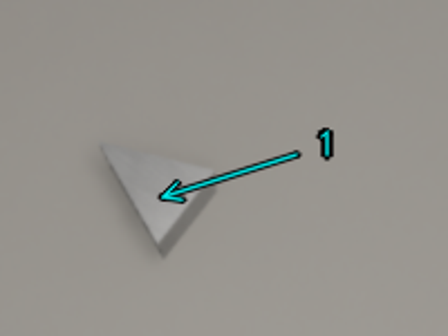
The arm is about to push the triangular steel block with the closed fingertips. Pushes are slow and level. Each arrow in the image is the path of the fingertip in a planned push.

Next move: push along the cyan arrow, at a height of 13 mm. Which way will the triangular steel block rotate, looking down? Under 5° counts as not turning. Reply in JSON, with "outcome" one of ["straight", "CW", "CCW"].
{"outcome": "CW"}
